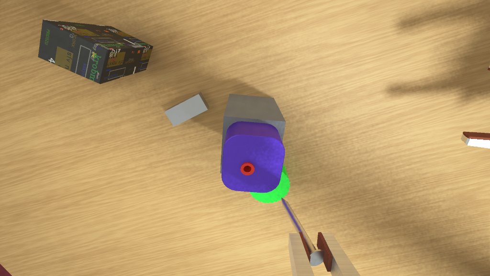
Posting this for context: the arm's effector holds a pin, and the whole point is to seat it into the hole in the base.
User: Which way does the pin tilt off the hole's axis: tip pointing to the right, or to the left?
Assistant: left
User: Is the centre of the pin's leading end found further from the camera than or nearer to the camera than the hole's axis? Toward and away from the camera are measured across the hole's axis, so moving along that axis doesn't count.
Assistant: further
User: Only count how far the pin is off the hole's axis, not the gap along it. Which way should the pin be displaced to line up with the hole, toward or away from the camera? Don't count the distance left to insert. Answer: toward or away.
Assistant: toward
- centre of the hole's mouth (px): (247, 169)
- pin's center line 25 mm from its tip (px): (294, 219)
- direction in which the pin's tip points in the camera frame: [-0.20, -0.36, 0.91]
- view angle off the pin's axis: 41°
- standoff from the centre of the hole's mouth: 0.2 mm
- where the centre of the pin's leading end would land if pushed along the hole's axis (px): (281, 197)
